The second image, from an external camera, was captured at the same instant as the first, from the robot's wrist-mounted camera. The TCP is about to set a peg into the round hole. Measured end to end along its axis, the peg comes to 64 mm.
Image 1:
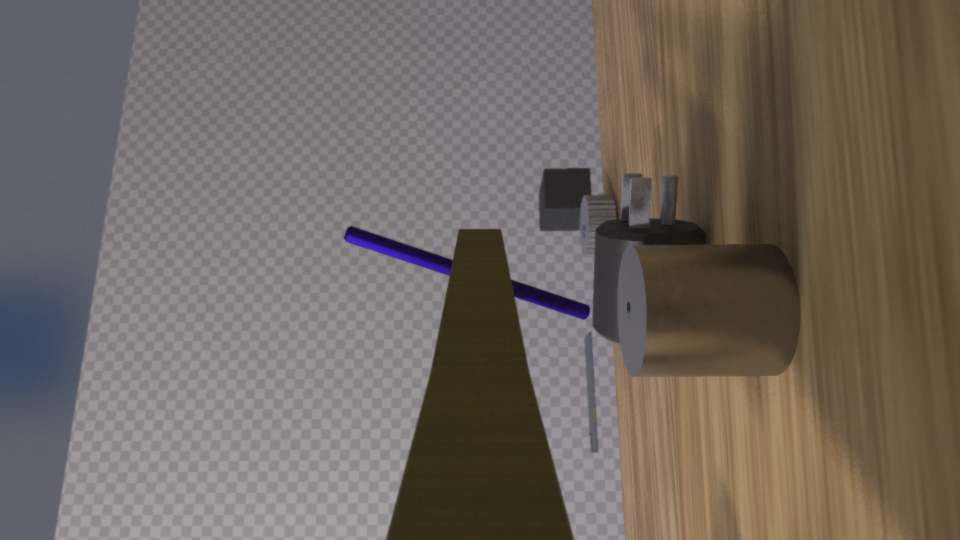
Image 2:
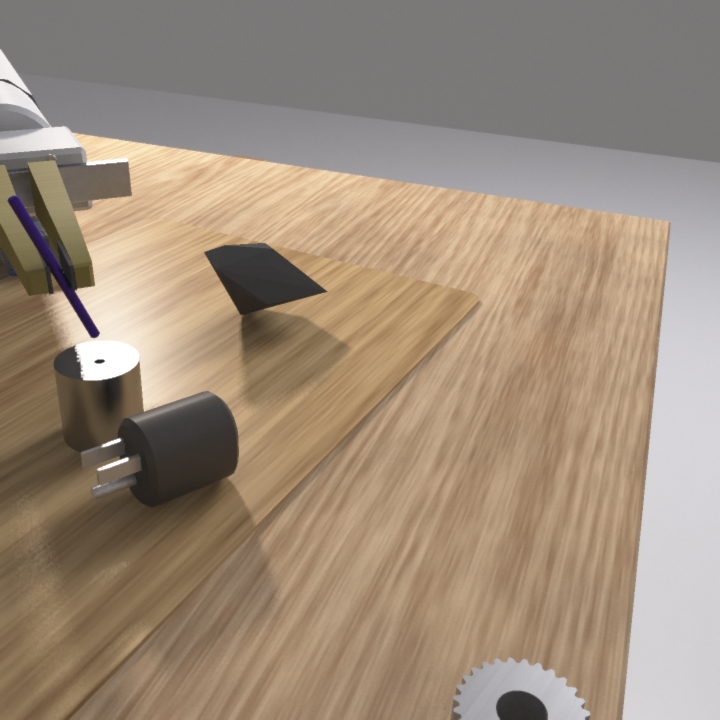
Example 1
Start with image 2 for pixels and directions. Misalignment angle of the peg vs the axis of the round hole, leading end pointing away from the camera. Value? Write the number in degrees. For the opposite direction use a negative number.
+4
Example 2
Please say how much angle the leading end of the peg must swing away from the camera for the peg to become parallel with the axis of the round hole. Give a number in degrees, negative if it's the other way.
-4
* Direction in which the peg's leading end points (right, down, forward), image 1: [0.94, 0.31, 0.15]
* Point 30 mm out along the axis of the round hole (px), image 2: (92, 293)
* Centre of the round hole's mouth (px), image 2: (99, 361)
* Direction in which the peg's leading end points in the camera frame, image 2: [0.28, 0.75, 0.60]
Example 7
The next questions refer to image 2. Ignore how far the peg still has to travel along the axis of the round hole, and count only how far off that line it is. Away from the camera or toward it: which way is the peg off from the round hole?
away
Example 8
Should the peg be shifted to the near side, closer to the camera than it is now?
Yes
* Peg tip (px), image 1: (587, 313)
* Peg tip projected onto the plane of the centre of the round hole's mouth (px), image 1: (630, 312)
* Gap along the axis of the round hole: 10.8 mm
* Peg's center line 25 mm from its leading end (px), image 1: (497, 283)
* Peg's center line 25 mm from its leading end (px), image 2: (65, 285)
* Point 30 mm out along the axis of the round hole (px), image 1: (512, 310)
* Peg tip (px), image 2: (96, 336)
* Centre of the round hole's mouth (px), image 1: (628, 309)
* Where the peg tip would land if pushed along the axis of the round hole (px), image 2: (98, 359)
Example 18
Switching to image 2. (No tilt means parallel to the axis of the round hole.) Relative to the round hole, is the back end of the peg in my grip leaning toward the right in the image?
No
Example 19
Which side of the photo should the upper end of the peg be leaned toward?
The right.
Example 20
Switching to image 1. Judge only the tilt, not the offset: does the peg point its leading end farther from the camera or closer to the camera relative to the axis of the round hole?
Farther
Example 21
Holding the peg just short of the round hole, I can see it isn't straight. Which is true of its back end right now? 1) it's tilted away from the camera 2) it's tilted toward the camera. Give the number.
2
